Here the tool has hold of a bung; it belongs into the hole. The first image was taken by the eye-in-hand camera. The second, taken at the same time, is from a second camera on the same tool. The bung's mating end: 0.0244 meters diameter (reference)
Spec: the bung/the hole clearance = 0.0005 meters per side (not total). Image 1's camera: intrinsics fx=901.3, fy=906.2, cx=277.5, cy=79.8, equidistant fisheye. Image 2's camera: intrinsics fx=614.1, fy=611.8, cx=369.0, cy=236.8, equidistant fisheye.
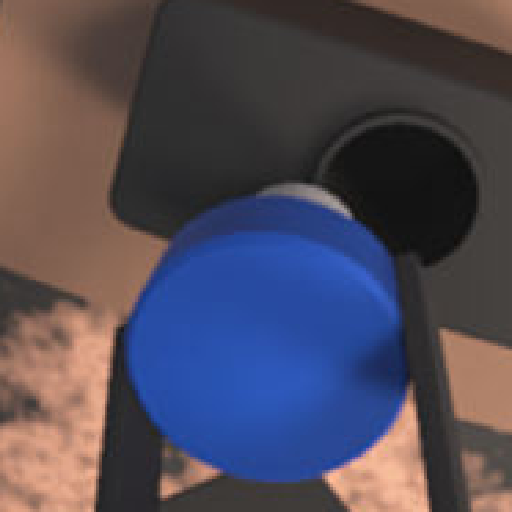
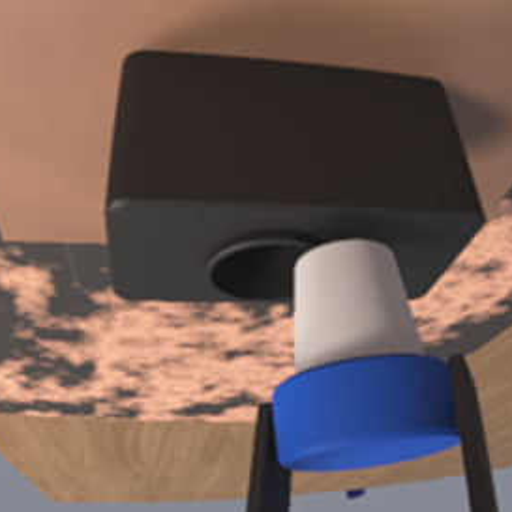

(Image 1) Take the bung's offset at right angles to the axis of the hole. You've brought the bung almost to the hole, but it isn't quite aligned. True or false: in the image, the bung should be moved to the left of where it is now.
False
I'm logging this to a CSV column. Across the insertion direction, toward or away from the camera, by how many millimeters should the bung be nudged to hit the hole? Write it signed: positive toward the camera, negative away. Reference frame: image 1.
8.0
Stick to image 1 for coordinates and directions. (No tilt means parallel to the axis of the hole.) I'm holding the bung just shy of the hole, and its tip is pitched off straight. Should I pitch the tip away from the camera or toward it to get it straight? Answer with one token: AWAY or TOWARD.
TOWARD
